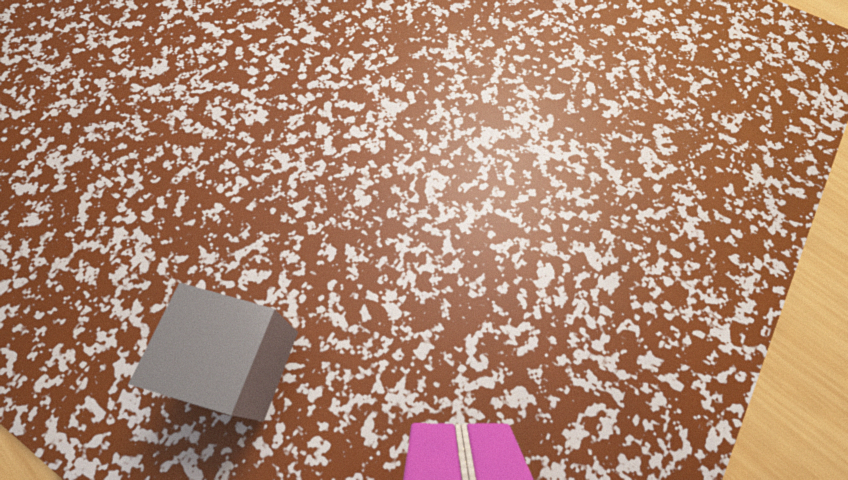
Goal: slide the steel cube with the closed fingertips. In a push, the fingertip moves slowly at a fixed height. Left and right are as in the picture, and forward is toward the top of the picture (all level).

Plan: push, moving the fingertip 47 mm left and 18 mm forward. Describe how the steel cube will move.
It slides along with almost no turn.

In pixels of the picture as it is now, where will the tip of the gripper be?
(245, 361)

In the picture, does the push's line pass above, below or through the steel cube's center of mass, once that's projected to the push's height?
Through it
